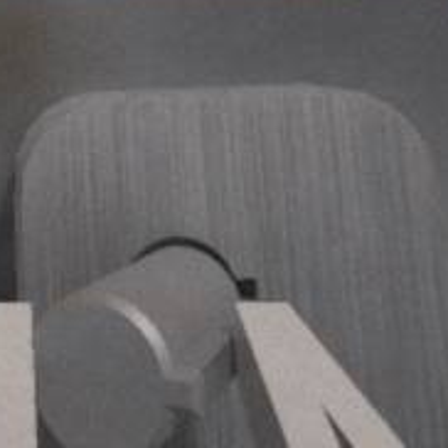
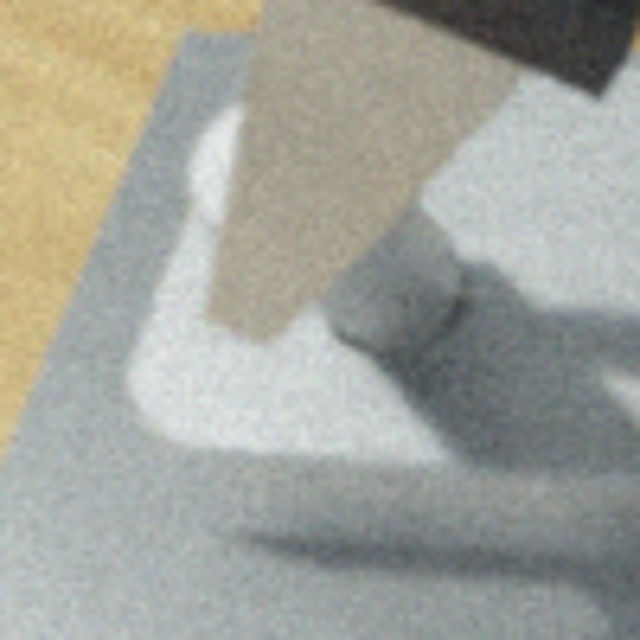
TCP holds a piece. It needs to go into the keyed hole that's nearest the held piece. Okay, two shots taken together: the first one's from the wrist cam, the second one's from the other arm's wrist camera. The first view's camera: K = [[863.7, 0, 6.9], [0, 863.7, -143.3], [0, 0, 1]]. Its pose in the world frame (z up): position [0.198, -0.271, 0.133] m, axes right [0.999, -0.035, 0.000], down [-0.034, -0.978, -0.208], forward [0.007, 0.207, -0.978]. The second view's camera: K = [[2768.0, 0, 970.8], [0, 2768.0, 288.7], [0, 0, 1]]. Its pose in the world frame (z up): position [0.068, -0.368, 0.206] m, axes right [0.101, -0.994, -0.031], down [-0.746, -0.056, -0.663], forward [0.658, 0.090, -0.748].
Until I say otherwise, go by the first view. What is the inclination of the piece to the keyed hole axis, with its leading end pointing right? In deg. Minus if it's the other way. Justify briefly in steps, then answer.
Leading end at (185, 308)
20 mm back along its center line: (128, 354)
If it were straight, that would be at (235, 382)
The difference has a component of 101.5 px left
At about 12.09 px/mm, that's 101.5 / 12.09 = 8.4 mm
Its tail end leans asin(8.4 / 20) = 25° that way, so its leading end points right
So: +25
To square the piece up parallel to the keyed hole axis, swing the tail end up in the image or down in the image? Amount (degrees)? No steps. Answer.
4° down
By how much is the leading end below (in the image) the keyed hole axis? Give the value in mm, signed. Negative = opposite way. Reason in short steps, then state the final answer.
Leading end at (185, 308), keyed hole at (180, 300)
Gap along the axis ≈ 2.4 mm
Pushed straight in, it lands at (181, 301)
Its miss has a component of 1.3 px down in the image
Scale that way ≈ 10.16 px/mm
Offset = 1.3 / 10.16 = 0.1 mm
So: +0.1
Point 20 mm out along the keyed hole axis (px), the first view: (227, 370)
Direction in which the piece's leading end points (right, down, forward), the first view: [0.42, 0.26, 0.87]
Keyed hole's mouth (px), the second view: (399, 300)
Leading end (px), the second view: (395, 281)
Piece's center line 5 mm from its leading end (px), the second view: (373, 262)
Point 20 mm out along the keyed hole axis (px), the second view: (352, 132)
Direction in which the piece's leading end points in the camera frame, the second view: [0.16, 0.29, 0.94]
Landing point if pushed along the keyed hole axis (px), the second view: (400, 300)
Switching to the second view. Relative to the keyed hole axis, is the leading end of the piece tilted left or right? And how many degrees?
15° right
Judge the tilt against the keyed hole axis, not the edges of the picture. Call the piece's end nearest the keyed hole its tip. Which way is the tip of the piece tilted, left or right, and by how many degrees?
Right, 15 degrees
